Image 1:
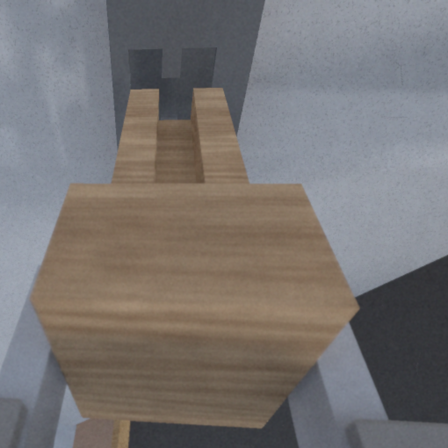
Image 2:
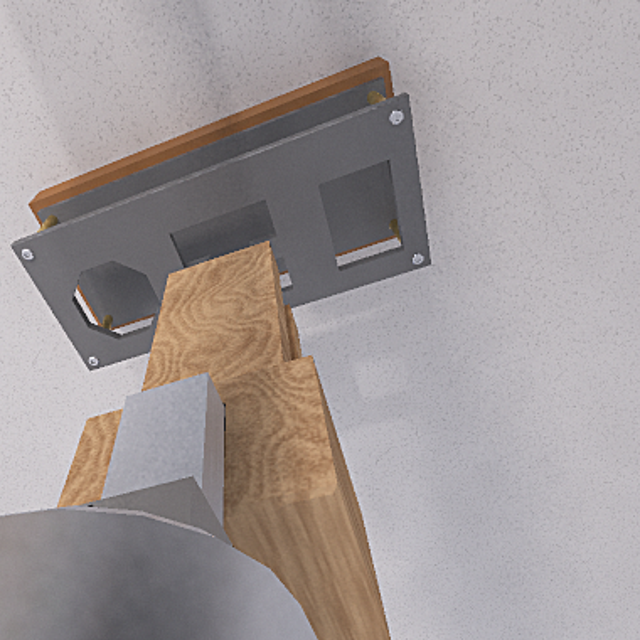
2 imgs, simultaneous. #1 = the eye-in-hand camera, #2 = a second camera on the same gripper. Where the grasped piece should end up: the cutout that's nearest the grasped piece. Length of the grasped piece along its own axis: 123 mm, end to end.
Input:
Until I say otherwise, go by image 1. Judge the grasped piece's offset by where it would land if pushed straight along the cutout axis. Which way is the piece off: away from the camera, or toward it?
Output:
away
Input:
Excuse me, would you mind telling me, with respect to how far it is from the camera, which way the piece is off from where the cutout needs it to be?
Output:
Too far from the camera
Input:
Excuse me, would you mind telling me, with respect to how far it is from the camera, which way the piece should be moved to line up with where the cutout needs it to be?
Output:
Nearer the camera
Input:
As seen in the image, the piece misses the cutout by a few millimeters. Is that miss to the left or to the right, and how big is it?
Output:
To the right, 1.8 mm
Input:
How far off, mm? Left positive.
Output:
-1.8 mm
